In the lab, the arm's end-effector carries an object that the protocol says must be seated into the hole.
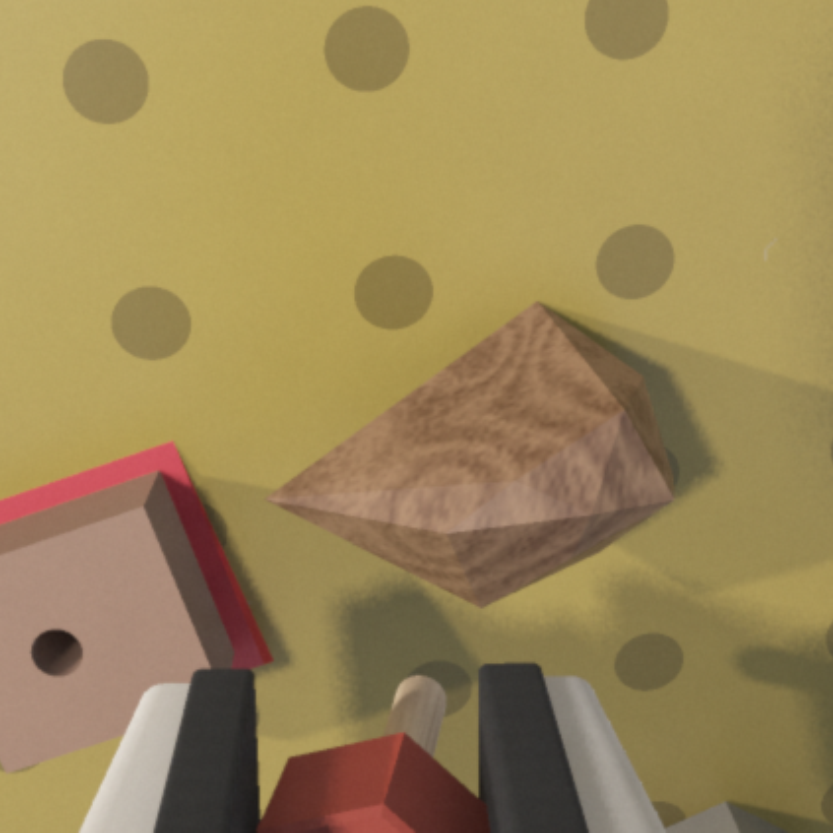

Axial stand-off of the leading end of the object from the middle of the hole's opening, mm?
5.0 mm
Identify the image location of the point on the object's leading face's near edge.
(425, 678)
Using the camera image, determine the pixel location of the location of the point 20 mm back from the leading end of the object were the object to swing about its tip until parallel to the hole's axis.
(435, 825)
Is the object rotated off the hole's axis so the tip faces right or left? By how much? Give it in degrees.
Right, 11 deg
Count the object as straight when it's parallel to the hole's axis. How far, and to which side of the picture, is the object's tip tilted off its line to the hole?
11° to the right
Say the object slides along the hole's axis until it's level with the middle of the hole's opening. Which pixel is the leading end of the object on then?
(419, 670)
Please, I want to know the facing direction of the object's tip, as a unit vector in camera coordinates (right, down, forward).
[0.20, -0.21, 0.96]
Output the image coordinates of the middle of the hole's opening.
(57, 653)
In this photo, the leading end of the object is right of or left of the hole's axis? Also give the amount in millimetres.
Right, 35.8 mm
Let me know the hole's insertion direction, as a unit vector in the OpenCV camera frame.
[0.00, -0.21, 0.98]
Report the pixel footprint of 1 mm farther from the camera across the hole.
9.2
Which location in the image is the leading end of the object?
(422, 696)
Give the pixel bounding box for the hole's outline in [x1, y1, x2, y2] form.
[30, 629, 83, 676]
